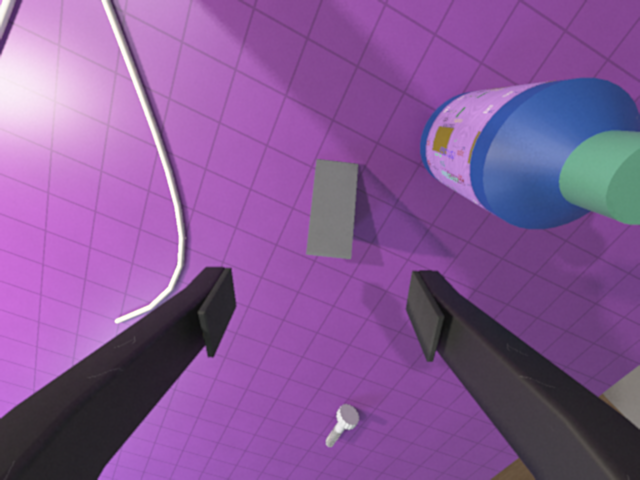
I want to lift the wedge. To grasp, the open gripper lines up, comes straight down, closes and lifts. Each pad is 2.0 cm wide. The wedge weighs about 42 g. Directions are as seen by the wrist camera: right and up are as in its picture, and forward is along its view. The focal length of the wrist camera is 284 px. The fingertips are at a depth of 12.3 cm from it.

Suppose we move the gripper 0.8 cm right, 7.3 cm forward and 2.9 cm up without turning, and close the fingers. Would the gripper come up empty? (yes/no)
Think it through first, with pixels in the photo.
Open fingertips: [278, 226] and [387, 228]
Their height above the table: 4.0 cm
Way in: clear.
The fingers overlap it by 0.2 cm from their tips.
They meet a corner or a slope.
That's too steep for friction to hold.
Answer: yes
